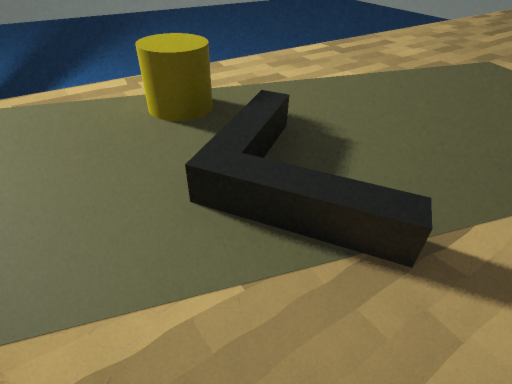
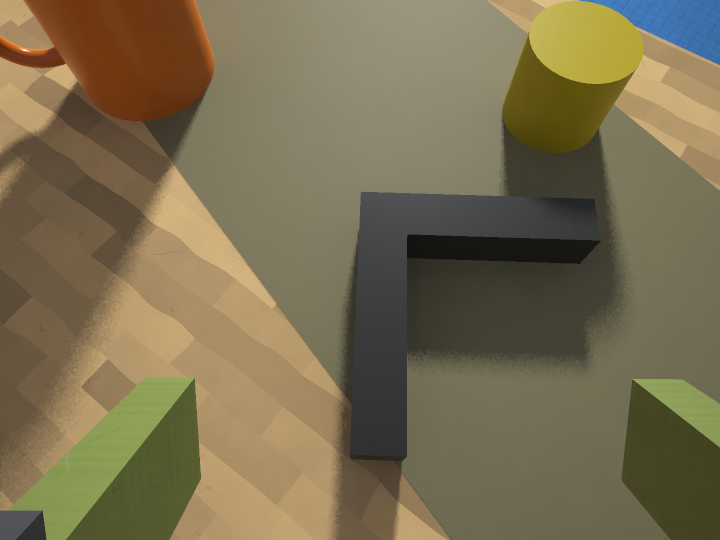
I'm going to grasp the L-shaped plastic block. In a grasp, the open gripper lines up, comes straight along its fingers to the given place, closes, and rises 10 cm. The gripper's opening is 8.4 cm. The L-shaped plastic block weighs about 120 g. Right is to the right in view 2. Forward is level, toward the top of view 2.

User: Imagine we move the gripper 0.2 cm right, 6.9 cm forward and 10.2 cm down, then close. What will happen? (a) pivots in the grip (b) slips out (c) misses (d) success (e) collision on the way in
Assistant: c

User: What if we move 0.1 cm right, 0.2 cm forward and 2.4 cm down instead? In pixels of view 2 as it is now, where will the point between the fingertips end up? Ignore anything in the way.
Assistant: (406, 428)

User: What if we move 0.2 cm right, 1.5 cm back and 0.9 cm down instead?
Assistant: (421, 509)

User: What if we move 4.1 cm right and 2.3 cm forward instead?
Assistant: (597, 317)

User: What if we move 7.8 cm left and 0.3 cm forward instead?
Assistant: (21, 411)

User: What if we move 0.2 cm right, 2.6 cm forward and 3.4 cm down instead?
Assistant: (402, 345)
